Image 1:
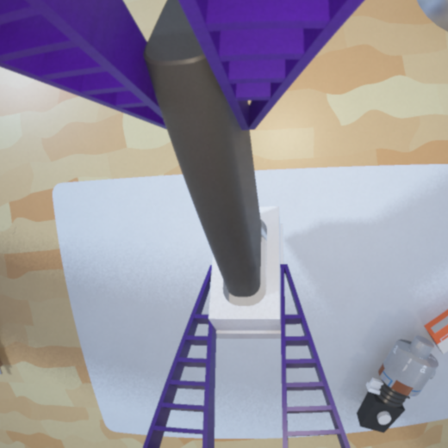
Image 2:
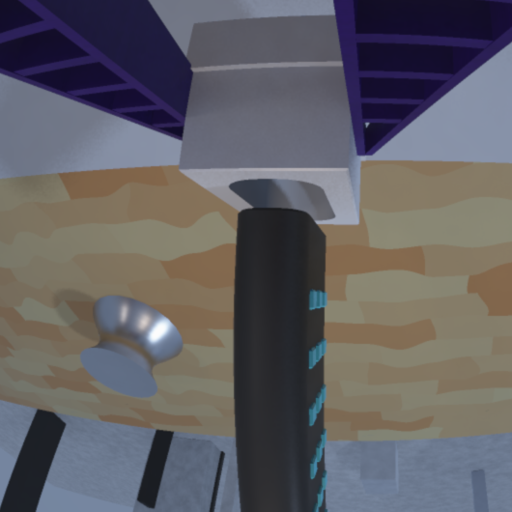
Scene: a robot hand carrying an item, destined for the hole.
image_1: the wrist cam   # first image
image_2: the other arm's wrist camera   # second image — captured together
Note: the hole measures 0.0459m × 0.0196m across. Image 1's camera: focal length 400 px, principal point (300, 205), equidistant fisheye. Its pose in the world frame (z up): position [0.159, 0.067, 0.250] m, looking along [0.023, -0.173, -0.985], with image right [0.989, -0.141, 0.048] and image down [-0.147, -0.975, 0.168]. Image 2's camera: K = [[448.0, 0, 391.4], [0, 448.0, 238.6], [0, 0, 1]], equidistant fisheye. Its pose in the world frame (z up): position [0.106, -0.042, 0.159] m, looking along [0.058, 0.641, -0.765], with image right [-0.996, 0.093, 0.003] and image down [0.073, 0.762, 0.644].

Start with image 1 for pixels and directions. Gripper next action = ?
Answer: It's lined up and straight, so push it straight in.
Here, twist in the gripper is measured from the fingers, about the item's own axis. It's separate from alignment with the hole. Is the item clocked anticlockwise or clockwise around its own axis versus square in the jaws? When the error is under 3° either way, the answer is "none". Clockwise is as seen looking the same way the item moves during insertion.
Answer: none
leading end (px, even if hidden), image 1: (244, 254)
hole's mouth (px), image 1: (245, 258)
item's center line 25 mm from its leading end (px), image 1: (237, 226)
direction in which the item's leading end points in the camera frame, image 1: [-0.02, 0.54, 0.84]
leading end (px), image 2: (288, 224)
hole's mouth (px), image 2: (289, 204)
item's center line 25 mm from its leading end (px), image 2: (285, 333)
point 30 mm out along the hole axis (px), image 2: (285, 333)
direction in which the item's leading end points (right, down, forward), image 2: [0.01, -0.99, 0.13]
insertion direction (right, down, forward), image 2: [0.01, -0.99, 0.13]
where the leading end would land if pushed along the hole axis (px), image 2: (289, 204)
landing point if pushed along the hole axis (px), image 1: (245, 258)
